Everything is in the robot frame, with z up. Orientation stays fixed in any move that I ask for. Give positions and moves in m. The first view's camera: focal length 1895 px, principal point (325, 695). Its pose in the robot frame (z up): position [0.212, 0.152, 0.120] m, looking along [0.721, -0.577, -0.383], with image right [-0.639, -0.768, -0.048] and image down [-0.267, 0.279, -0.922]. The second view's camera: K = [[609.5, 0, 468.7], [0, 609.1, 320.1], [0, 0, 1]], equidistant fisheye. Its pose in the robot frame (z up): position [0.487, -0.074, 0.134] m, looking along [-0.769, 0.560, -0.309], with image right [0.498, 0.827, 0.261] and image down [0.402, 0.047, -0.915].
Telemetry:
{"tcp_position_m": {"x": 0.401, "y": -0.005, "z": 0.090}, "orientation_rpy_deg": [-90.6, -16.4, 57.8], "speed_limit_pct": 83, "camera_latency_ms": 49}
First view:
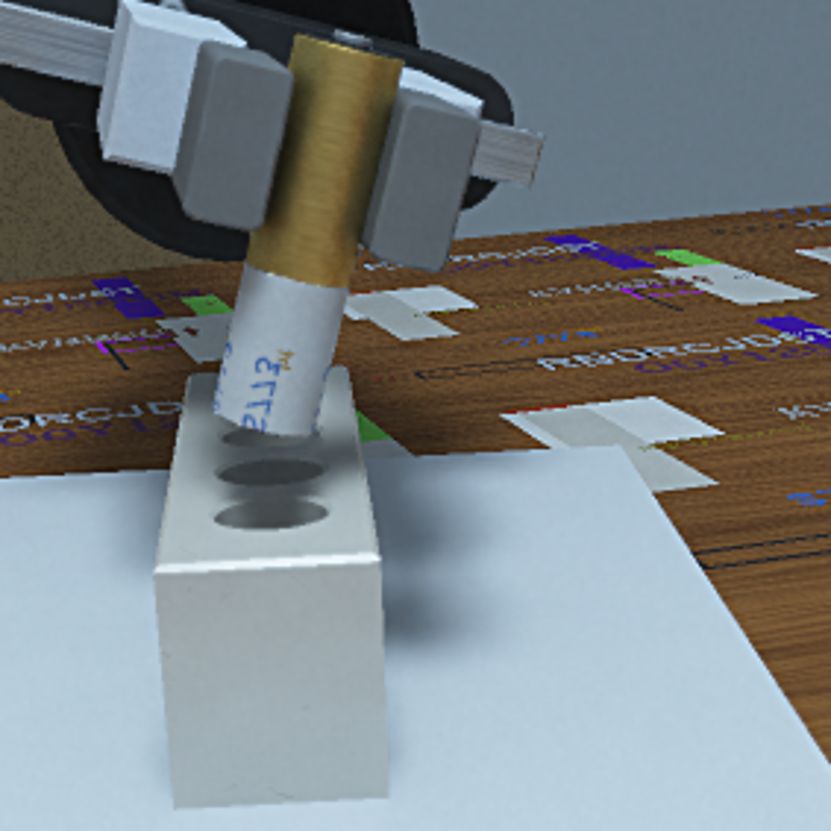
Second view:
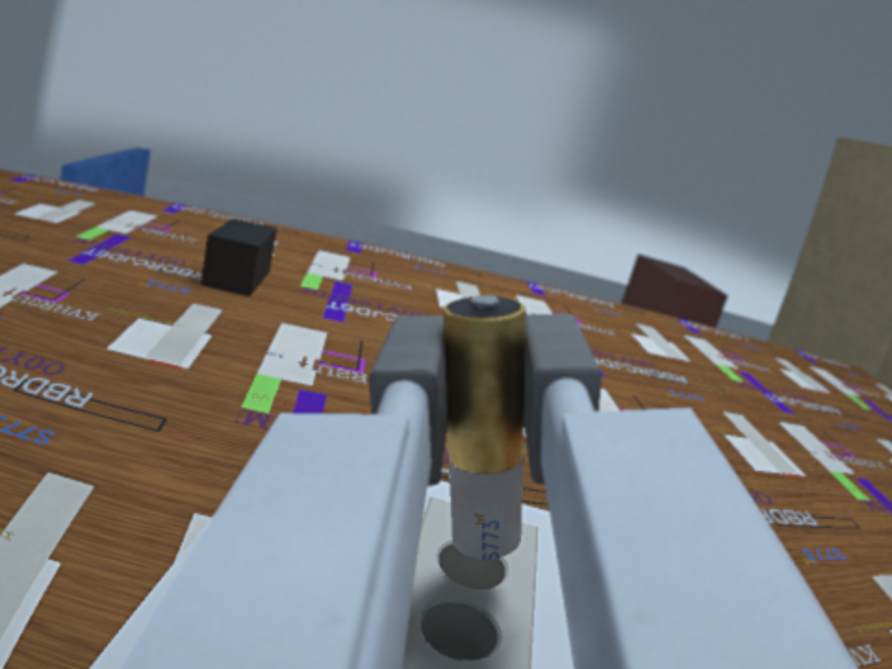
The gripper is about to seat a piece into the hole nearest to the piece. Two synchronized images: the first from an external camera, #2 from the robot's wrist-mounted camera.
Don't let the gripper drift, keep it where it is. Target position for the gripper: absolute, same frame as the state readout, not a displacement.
{"x": 0.401, "y": -0.005, "z": 0.090}
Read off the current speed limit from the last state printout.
83%
